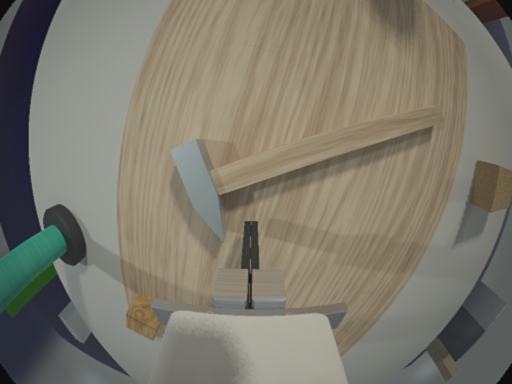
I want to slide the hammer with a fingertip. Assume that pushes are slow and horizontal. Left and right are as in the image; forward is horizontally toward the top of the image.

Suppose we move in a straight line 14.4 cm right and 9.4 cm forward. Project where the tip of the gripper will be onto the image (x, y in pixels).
(405, 129)

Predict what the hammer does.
It slides along with almost no turn.
